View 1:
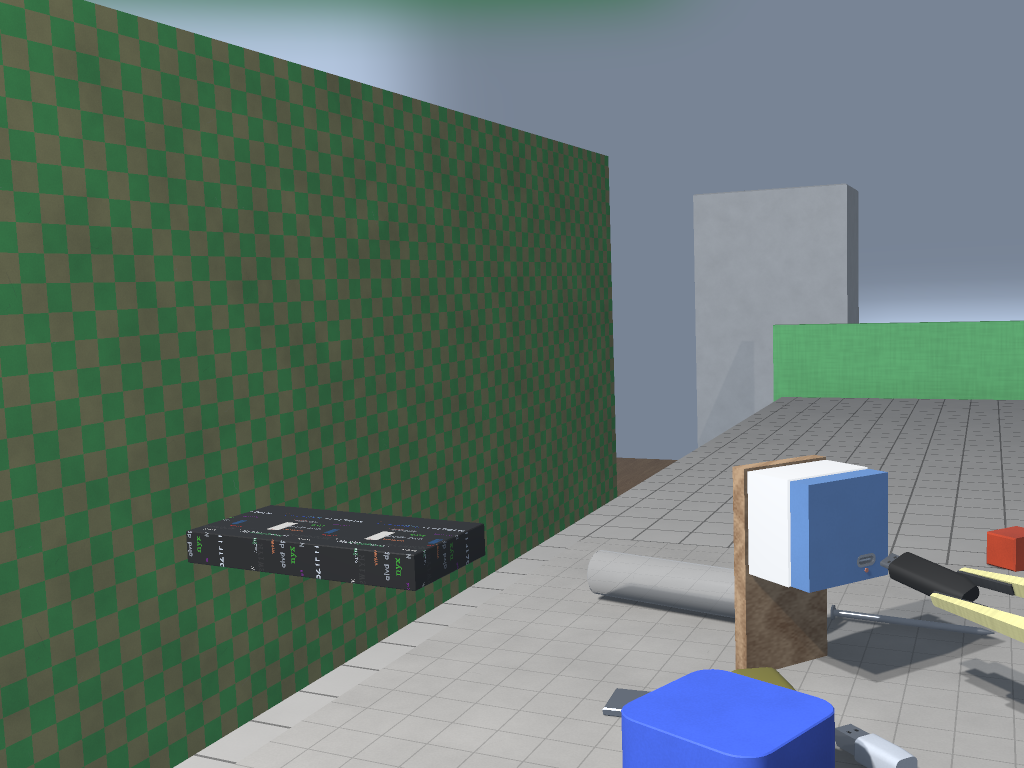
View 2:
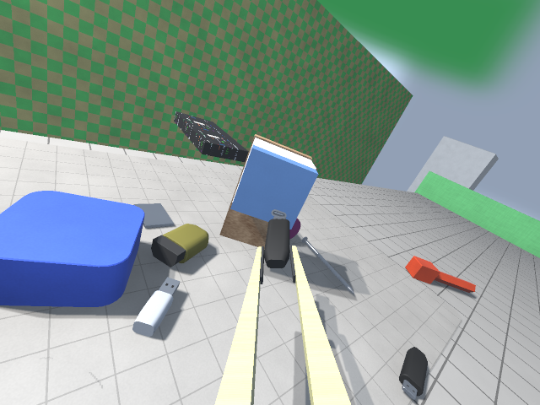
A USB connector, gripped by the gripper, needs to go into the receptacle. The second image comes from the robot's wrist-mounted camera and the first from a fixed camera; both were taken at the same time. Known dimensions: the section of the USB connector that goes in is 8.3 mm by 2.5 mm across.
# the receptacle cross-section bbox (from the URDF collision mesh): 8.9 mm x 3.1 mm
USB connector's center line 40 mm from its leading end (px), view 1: (966, 594)
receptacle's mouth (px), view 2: (278, 214)
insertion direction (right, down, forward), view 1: [-0.47, -0.07, 0.88]
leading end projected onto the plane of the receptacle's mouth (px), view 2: (279, 209)
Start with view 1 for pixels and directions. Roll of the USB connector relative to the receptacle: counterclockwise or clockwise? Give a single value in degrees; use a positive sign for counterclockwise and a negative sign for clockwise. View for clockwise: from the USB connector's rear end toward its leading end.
+24
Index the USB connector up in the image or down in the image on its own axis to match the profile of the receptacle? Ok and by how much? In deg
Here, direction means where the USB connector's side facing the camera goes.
up, 24°
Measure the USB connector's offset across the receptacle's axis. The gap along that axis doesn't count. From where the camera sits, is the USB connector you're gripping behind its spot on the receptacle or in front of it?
In front
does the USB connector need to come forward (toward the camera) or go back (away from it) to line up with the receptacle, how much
back, 2 mm
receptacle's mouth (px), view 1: (866, 560)
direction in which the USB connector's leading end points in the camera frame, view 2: [0.05, -0.51, 0.86]
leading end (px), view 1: (886, 559)
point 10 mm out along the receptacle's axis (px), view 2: (279, 221)
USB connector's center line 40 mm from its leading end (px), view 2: (276, 261)
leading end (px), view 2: (279, 217)
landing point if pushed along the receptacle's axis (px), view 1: (864, 553)
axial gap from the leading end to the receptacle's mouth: 12 mm
